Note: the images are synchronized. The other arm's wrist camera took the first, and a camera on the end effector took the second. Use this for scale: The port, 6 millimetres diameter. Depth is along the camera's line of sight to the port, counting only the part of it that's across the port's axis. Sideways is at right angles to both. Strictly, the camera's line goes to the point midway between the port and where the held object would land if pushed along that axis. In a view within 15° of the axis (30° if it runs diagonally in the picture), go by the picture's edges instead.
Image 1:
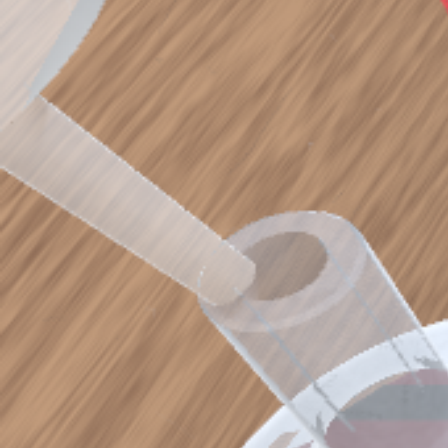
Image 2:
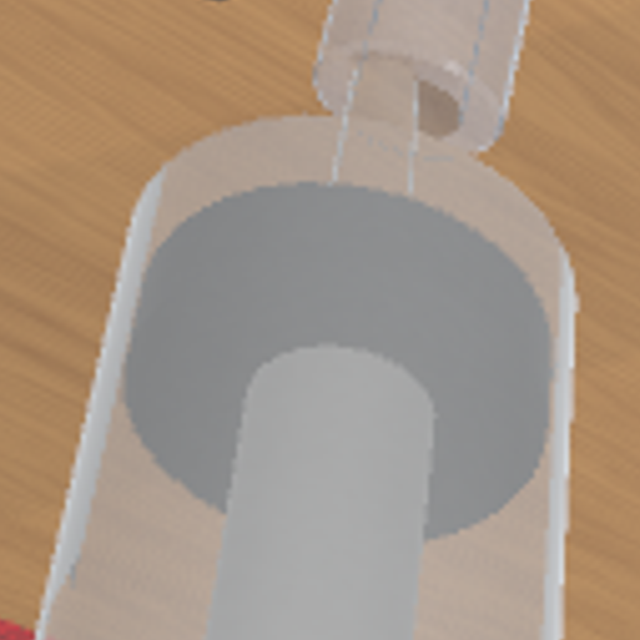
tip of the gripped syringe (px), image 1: [232, 283]
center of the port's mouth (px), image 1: [279, 265]
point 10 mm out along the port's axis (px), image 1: [192, 150]
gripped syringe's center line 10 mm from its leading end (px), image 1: [86, 178]
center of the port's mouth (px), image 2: [408, 106]
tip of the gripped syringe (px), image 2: [385, 83]
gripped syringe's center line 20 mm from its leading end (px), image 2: [355, 305]
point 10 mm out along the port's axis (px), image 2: [376, 244]
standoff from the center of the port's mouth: 0.7 mm
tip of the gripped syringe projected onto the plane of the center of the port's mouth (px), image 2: [387, 74]
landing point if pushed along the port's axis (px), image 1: [238, 290]
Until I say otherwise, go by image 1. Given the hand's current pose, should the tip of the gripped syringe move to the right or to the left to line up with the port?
right
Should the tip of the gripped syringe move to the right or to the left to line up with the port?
right
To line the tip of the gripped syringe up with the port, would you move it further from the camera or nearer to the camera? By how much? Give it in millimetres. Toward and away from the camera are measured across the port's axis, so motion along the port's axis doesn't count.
0.2 mm further
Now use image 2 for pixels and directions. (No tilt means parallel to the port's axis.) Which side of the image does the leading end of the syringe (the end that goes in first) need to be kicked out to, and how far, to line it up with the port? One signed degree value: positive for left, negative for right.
-3°
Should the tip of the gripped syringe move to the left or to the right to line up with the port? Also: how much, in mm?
1.4 mm right
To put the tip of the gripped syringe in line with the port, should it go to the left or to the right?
right
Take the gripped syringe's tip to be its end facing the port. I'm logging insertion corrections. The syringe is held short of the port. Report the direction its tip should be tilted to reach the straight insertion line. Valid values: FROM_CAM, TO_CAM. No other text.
TO_CAM
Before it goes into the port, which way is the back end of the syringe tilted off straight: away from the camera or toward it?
The back end is tilted 18° toward the camera.
